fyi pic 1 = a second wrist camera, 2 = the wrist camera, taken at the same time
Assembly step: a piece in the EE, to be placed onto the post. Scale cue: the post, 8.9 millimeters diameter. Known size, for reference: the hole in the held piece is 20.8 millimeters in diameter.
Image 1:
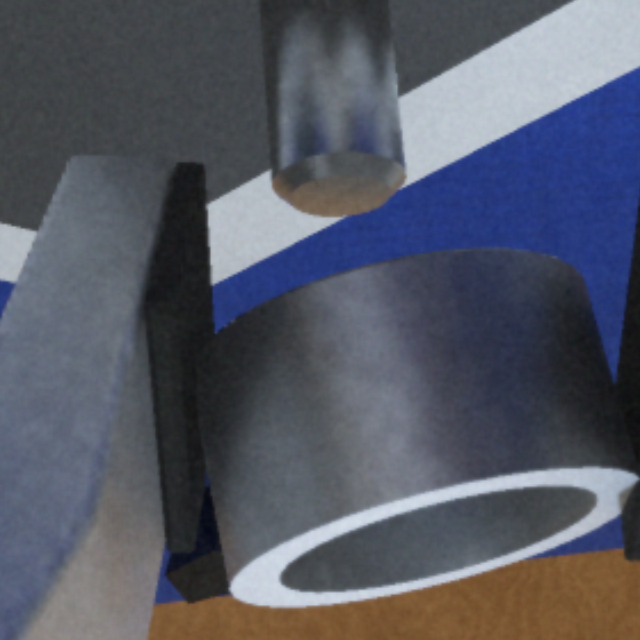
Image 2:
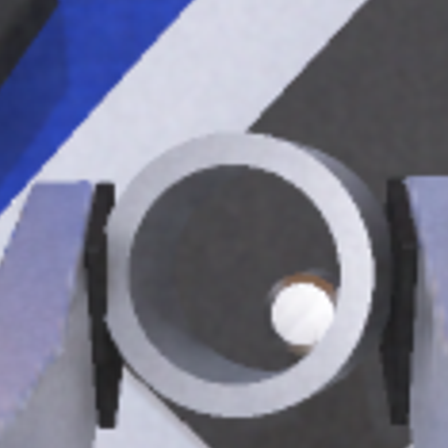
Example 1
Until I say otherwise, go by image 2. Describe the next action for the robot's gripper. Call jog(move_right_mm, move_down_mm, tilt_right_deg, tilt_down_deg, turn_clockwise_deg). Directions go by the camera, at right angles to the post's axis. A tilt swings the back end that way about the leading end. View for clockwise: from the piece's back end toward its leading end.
jog(2.6, 5.0, 8, 0, 0)
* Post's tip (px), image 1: x=340, y=196
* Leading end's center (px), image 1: x=391, y=333
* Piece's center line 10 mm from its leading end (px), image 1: x=425, y=475
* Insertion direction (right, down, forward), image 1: [-0.13, -0.91, 0.39]
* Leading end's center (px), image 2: x=269, y=270
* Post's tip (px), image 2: x=302, y=314
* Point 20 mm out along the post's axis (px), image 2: x=282, y=326
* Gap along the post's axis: 8.0 mm
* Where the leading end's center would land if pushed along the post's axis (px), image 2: x=278, y=269
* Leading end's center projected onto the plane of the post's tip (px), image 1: x=380, y=223
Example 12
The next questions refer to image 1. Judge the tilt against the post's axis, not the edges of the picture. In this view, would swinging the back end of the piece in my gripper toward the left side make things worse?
No
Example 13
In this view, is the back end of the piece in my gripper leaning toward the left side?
No
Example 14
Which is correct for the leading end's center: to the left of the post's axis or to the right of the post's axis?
Right
